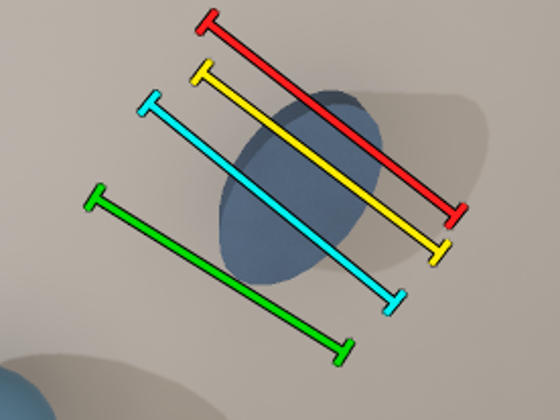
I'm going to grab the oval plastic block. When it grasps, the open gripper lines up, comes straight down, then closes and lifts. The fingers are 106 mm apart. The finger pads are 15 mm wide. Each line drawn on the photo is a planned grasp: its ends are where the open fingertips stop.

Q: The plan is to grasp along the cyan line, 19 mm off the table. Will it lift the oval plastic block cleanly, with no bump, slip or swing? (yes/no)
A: yes
